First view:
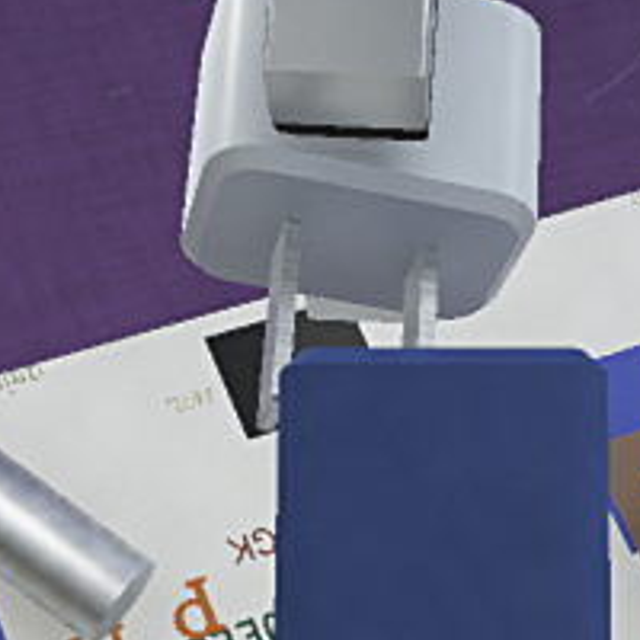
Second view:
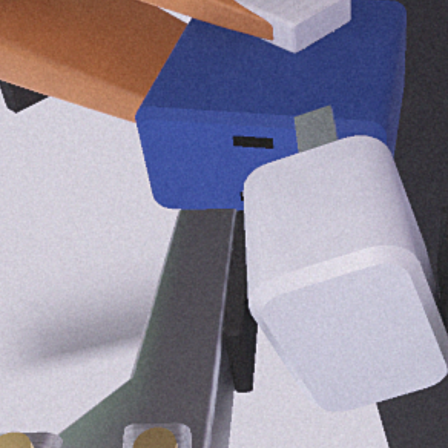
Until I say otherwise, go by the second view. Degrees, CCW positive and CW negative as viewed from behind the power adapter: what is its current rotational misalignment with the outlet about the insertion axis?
17°
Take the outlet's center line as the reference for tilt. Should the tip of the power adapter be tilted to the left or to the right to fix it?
The tip should be tilted to the right.
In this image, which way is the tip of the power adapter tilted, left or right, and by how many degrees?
Left, 15 degrees
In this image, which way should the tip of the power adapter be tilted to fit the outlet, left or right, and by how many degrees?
Right, 15 degrees
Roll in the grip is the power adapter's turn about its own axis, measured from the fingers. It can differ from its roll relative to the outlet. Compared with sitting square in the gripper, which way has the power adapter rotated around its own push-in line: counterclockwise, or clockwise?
It has rotated counterclockwise, by 17 degrees.
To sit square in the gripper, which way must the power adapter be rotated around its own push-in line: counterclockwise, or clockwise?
It must be rotated clockwise, by 17 degrees.
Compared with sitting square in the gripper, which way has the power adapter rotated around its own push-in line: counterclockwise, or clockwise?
It has rotated counterclockwise, by 17 degrees.
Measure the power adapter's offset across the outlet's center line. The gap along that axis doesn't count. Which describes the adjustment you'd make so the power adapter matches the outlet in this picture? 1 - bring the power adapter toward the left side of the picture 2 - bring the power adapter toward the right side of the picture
1
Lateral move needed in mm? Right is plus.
-10.0 mm
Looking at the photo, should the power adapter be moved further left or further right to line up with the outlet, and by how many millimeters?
Further left, 10.0 mm
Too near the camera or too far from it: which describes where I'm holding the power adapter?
Too near the camera.
